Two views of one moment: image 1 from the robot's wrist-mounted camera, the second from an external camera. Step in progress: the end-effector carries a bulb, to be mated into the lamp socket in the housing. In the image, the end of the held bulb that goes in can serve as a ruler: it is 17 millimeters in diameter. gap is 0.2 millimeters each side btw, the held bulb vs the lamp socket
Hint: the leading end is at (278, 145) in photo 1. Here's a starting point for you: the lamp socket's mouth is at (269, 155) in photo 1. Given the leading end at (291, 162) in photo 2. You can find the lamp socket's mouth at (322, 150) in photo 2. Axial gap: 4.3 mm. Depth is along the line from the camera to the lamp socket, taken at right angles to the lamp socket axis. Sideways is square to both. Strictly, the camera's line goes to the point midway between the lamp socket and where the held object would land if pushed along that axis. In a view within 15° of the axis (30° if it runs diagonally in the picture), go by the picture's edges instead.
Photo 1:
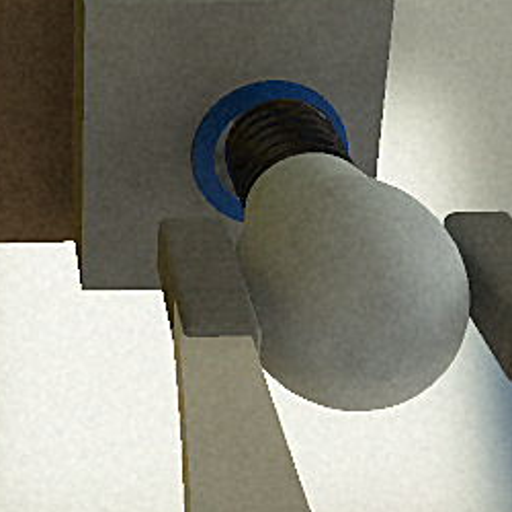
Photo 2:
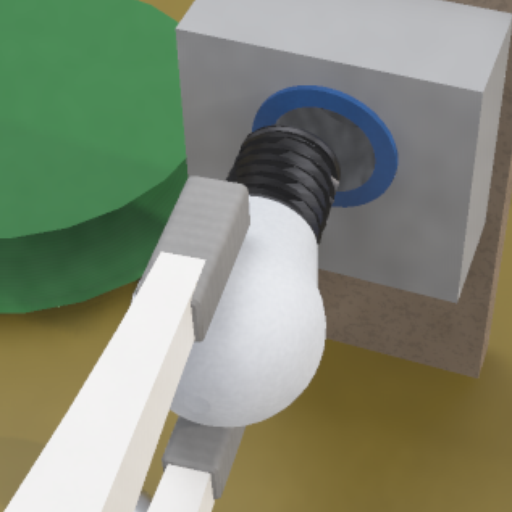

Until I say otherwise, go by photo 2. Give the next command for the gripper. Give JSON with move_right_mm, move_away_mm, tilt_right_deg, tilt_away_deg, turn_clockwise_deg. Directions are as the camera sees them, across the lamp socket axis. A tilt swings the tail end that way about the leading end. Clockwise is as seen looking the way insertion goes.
{"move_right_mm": 3.6, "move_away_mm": -1.3, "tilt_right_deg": -5, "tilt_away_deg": 1, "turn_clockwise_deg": 0}
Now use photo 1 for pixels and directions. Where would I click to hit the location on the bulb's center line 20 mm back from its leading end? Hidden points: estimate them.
(313, 220)
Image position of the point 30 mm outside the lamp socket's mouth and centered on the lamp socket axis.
(327, 257)
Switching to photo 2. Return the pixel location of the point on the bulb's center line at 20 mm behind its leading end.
(256, 252)
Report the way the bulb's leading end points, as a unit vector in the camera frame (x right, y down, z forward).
[0.26, -0.68, 0.68]
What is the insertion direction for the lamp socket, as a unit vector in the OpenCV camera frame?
[0.34, -0.65, 0.68]
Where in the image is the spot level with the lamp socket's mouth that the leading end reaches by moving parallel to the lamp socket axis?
(300, 145)
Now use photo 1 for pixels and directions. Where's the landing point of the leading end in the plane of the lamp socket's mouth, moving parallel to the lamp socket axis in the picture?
(271, 133)
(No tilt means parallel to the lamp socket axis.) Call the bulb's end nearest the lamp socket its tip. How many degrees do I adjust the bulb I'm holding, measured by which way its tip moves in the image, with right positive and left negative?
-3.1°
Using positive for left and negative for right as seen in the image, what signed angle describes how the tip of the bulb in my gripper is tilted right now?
-3.1°
